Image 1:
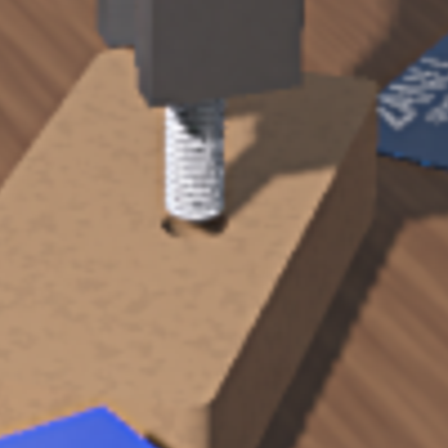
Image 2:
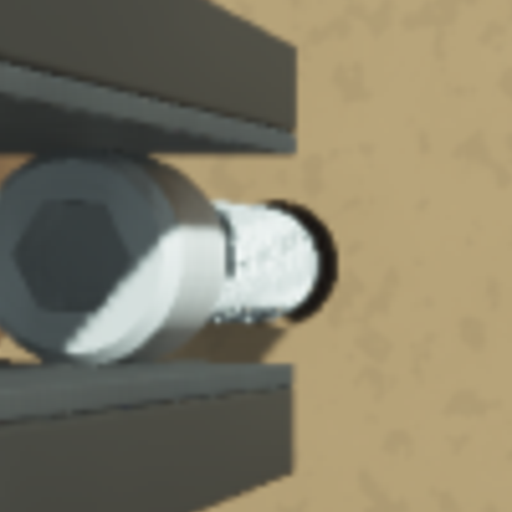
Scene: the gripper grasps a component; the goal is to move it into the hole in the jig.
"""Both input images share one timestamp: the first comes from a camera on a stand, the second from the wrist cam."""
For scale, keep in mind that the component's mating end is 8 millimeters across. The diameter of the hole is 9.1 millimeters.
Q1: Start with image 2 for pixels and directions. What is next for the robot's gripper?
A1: It's lined up and straight, so guide it straight in.
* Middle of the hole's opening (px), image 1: (195, 224)
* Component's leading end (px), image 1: (195, 206)
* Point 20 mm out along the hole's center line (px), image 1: (196, 90)
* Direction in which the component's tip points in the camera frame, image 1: [0.02, 0.85, 0.52]
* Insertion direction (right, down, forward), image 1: [0.02, 0.85, 0.52]
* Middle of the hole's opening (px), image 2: (277, 264)
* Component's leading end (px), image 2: (263, 264)
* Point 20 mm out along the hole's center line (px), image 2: (163, 258)
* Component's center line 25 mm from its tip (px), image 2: (109, 258)
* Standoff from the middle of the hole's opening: 2.7 mm
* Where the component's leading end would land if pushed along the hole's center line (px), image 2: (277, 265)
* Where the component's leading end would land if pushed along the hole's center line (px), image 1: (194, 224)

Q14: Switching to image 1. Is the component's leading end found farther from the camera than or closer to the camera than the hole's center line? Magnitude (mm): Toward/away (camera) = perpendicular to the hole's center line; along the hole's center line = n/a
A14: Farther, 0.1 mm
